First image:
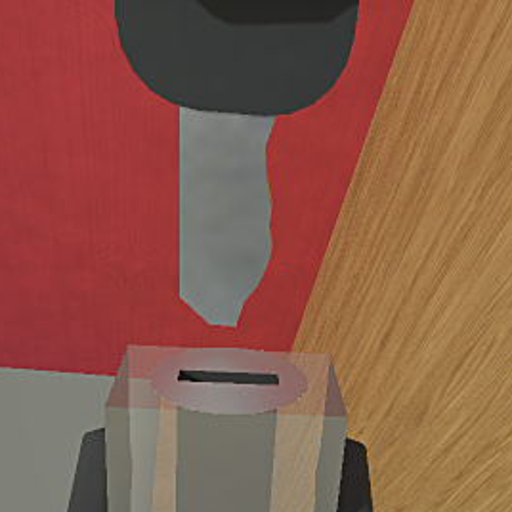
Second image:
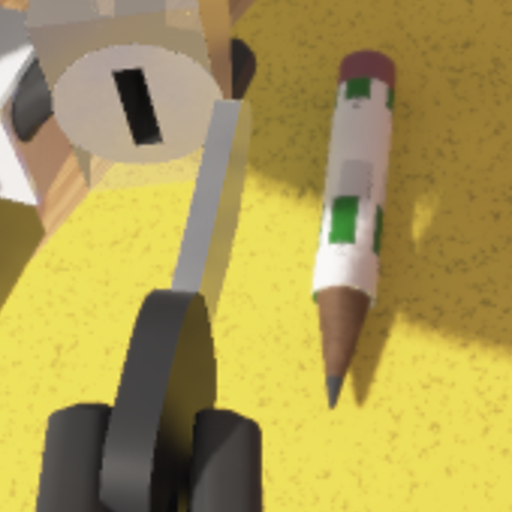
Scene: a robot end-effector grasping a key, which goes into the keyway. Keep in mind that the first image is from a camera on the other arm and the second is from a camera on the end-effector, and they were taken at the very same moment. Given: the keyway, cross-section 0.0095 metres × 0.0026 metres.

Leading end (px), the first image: [223, 320]
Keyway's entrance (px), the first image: [228, 377]
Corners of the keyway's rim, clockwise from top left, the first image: [179, 369], [278, 374], [279, 385], [177, 381]
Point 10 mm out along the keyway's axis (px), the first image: [233, 276]
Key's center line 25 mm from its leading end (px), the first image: [234, 67]
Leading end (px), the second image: [238, 111]
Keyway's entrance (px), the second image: [138, 108]
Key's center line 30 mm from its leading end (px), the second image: [168, 425]
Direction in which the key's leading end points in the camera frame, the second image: [0.17, -0.84, 0.52]
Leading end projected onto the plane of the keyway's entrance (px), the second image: [238, 89]
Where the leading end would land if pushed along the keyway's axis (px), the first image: [222, 342]
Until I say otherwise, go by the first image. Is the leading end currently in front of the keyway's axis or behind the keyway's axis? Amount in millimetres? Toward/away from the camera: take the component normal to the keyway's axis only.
Behind, 8.9 mm
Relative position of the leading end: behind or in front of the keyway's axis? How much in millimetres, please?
Behind, 8.9 mm
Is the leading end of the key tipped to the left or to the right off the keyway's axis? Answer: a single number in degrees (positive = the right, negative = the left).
-0.3
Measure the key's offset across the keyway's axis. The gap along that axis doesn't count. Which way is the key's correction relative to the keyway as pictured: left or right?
Right
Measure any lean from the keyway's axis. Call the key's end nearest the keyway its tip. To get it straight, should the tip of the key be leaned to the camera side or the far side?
Lean it 11.3° to the camera side.
